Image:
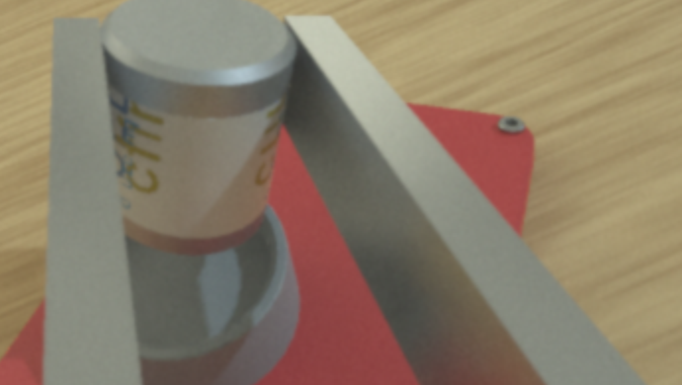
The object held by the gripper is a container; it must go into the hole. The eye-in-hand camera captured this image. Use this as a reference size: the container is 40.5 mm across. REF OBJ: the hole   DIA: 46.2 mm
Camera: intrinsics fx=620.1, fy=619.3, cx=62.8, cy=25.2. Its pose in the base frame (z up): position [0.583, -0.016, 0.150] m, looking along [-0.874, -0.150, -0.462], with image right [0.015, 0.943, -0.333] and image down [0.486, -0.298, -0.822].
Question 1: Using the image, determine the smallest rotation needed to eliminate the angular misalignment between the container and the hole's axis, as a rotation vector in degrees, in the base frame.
[19, 2, 0]
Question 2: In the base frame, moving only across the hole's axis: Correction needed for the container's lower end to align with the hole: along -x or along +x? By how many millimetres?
+x, 6.7 mm
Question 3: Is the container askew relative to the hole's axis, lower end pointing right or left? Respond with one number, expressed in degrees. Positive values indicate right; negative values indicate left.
-19
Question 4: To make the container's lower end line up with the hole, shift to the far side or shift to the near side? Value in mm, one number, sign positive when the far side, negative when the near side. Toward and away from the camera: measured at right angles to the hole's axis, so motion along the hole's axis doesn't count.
-6.1
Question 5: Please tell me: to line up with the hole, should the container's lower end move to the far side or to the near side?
near side
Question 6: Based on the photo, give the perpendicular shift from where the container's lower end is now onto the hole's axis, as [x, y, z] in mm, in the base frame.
[6.7, -5.7, 0.0]
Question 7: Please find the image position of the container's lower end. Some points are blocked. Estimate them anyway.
[178, 196]
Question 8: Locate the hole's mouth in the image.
[171, 251]
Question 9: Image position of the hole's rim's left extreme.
[83, 281]
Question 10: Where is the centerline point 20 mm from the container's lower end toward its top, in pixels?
[185, 130]
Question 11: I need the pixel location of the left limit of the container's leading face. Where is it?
[105, 202]
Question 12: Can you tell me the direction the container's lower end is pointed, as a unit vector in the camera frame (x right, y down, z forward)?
[0.01, 0.89, 0.46]
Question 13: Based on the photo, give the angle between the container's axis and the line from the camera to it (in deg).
48 degrees
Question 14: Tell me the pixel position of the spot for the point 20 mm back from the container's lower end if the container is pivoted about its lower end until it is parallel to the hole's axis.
[157, 136]
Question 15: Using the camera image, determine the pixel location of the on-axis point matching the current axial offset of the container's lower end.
[160, 222]
